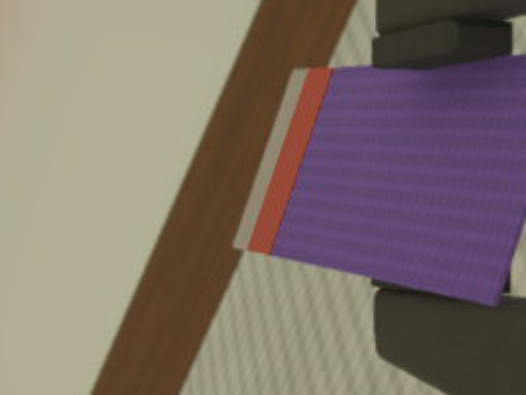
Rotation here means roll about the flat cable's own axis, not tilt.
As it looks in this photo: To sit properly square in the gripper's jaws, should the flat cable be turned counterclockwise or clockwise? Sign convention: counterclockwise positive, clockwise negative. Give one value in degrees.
19
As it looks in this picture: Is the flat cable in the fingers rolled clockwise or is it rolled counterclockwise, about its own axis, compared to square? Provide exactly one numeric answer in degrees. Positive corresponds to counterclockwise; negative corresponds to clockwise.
-19
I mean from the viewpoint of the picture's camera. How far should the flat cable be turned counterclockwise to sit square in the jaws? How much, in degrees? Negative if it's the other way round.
19
